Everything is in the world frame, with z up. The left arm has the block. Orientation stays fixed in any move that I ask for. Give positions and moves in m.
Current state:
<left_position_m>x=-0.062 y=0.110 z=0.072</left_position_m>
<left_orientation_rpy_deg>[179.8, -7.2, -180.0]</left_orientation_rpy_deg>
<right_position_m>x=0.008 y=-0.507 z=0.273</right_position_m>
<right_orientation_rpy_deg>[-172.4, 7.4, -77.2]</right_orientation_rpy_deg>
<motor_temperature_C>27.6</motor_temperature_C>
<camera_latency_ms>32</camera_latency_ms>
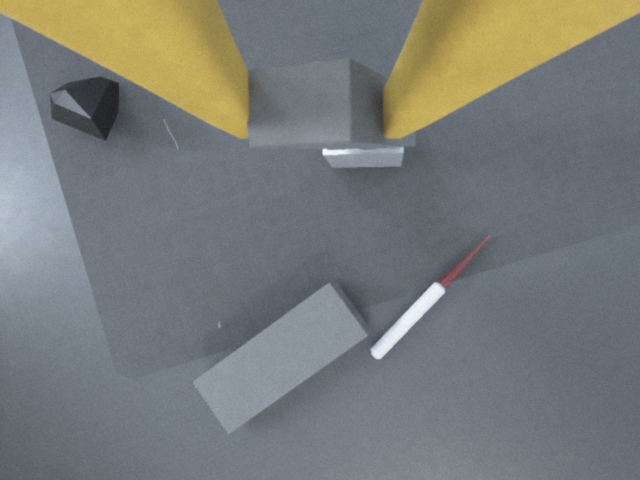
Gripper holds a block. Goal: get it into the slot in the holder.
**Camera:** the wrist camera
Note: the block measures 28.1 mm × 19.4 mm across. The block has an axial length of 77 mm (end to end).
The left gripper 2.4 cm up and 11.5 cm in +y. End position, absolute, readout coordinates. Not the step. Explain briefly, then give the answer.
Now at x=-0.062 y=0.110 z=0.072
Move by x=0.000 y=0.115 z=0.024
x: -0.062 + 0.000 = -0.062
y: 0.110 + 0.115 = 0.225
z: 0.072 + 0.024 = 0.096
Final answer: x=-0.062 y=0.225 z=0.096
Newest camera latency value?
32 ms
